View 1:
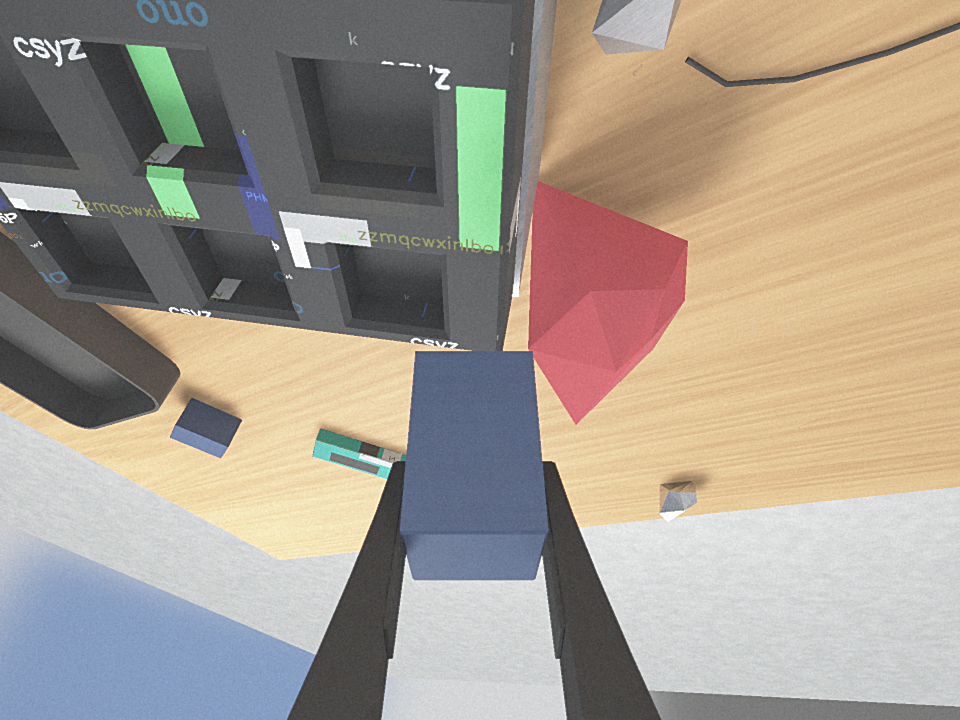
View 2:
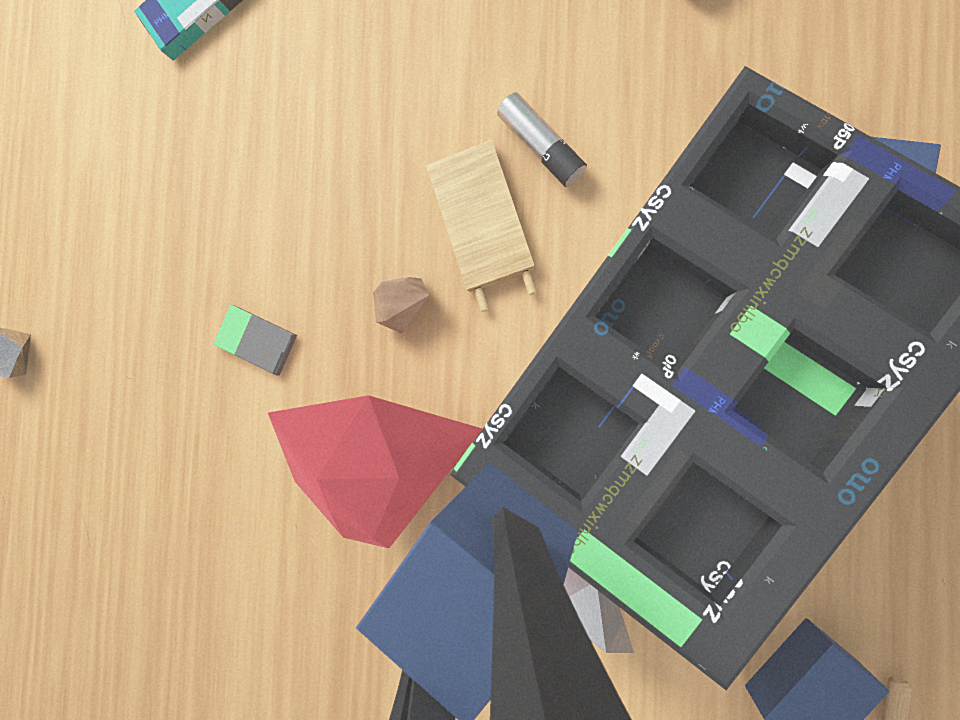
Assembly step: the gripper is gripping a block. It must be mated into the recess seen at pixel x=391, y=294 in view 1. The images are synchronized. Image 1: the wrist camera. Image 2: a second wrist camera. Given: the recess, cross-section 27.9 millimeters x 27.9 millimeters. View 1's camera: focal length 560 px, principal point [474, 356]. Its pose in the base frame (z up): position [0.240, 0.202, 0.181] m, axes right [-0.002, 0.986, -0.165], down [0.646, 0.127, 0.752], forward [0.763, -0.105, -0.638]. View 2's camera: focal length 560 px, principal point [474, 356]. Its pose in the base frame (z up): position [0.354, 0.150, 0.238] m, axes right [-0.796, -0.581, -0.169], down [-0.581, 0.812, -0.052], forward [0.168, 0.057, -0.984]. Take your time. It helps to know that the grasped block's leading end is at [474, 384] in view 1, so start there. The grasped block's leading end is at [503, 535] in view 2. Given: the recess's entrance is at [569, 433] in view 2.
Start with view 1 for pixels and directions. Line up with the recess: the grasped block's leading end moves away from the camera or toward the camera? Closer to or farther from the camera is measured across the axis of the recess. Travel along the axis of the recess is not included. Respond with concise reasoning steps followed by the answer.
Leading end at [474, 384], recess at [391, 294]
Gap along the axis ≈ 27.0 mm
Pushed straight in, it lands at [490, 304]
Its miss has a component of 18.5 px toward the camera
Scale that way ≈ 2.6 px/mm
Offset = 18.5 / 2.6 = 7.1 mm
Answer: Away
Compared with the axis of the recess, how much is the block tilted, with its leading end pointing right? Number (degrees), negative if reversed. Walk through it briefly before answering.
Leading end at [474, 384]
30 mm back along its center line: [474, 503]
If it were straight, that would be at [449, 500]
The difference has a component of 24.2 px right
At about 4.9 px/mm, that's 24.2 / 4.9 = 4.9 mm
Its rear end leans asin(4.9 / 30) = 9° that way, so its leading end points left
Answer: -9
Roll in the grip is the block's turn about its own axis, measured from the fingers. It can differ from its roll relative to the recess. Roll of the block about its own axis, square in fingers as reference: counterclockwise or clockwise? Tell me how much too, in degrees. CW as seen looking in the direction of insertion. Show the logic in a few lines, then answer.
Across its leading end, its midline runs from [421, 384] to [526, 384]
Square in the fingers, that would run from [421, 384] to [526, 384]
So it's rolled about 0°
Answer: 0°
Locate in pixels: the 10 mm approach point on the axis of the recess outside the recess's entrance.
[381, 320]
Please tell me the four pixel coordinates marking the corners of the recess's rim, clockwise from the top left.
[332, 248], [438, 259], [443, 334], [350, 323]
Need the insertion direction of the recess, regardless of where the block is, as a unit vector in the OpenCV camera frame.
[0.16, -0.75, 0.64]
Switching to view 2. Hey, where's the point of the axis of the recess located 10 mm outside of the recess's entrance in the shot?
[569, 437]
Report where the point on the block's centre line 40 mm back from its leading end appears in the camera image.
[450, 623]
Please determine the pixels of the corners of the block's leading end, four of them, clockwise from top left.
[490, 464], [575, 530], [516, 606], [436, 540]
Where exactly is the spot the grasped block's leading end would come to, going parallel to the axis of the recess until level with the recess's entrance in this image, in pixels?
[514, 511]
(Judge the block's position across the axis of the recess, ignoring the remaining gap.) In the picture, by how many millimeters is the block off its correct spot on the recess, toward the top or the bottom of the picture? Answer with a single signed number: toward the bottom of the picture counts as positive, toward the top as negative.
+22.4 mm
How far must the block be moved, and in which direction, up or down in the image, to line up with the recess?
22.4 mm up
